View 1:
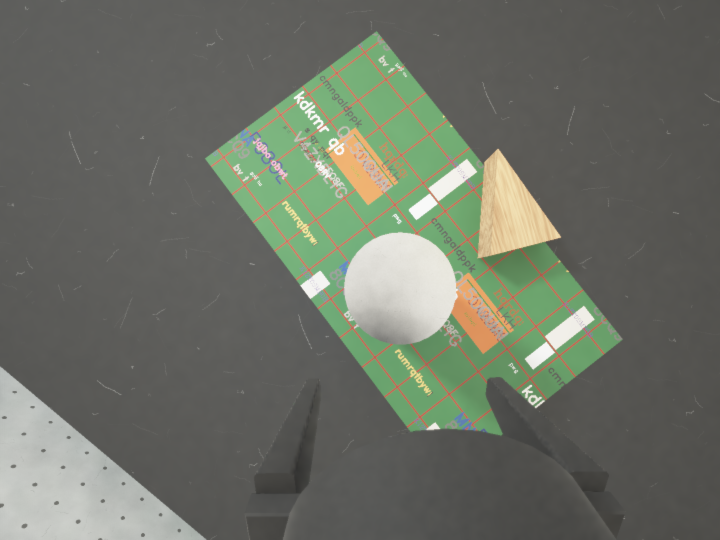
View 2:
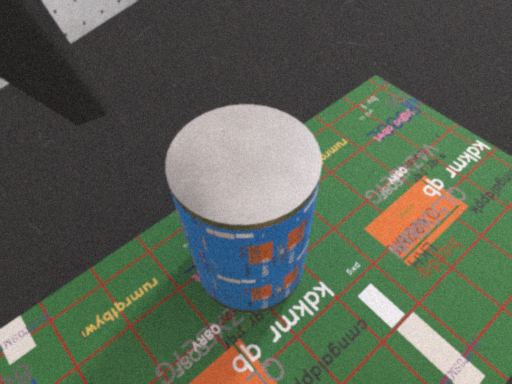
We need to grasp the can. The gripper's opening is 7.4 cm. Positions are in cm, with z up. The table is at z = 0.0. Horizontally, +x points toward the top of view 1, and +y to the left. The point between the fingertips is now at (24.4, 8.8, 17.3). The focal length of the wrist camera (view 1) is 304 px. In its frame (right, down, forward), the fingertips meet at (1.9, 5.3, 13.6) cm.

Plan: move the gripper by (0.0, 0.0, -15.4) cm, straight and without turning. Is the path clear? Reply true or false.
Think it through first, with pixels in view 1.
Path of the gripper's tip: (403, 387) to (381, 332)
Height above the table: 17.3 cm to 1.9 cm
After 12.7 cm, the body of the gripper hits the can at (399, 344).
Answer: false

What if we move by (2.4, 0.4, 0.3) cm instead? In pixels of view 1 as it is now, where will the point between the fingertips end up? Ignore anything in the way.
(394, 334)

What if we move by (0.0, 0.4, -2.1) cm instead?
(389, 373)

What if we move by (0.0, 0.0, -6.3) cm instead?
(390, 354)

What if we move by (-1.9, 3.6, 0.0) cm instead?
(324, 430)
